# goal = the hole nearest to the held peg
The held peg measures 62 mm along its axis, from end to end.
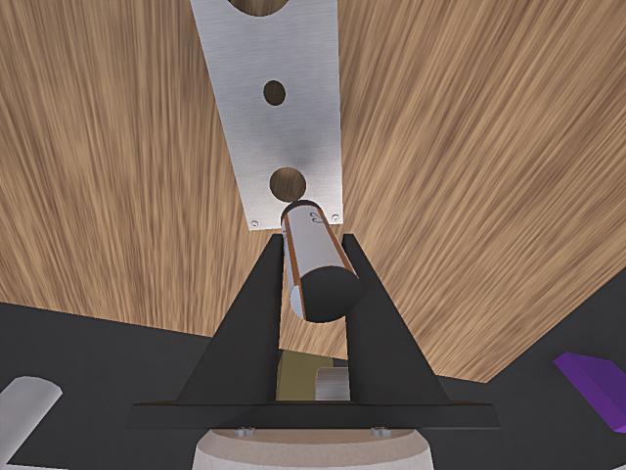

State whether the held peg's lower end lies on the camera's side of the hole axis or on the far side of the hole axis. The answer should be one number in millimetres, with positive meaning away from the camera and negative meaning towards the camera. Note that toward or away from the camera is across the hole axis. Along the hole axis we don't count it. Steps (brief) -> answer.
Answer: Tip at [302, 220], hole at [287, 185]
Gap along the axis ≈ 38.6 mm
Pushed straight in, it lands at [304, 194]
Its miss has a component of 5.6 px away from the camera
Scale that way ≈ 1.38 px/mm
Offset = 5.6 / 1.38 = 4.1 mm
Final answer: 4.1

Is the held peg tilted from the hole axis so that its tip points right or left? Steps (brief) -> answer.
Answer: Tip at [302, 220]
50 mm back along its center line: [319, 274]
If it were straight, that would be at [298, 282]
The difference has a component of 19.8 px right
At about 2.61 px/mm, that's 19.8 / 2.61 = 7.6 mm
Its tail end leans asin(7.6 / 50) = 9° that way, so its tip points left
Final answer: Left

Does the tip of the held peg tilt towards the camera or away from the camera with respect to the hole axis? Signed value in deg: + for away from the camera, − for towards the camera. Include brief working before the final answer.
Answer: Tip at [302, 220]
50 mm back along its center line: [319, 274]
If it were straight, that would be at [298, 282]
The difference has a component of 9.2 px towards the camera
At about 2.02 px/mm, that's 9.2 / 2.02 = 4.6 mm
Its tail end leans asin(4.6 / 50) = 5° that way, so its tip points away from the camera
Final answer: 5

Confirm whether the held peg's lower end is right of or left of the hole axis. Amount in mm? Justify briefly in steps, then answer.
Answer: Tip at [302, 220], hole at [287, 185]
Gap along the axis ≈ 38.6 mm
Pushed straight in, it lands at [304, 194]
Its miss has a component of 18.0 px right
Scale that way ≈ 1.47 px/mm
Offset = 18.0 / 1.47 = 12.2 mm
Final answer: Right, 12.2 mm
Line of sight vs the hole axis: 21°
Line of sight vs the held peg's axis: 25°
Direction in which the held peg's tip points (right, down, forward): [-0.17, -0.46, 0.87]
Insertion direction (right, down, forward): [0.00, -0.52, 0.85]
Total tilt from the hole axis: 10°
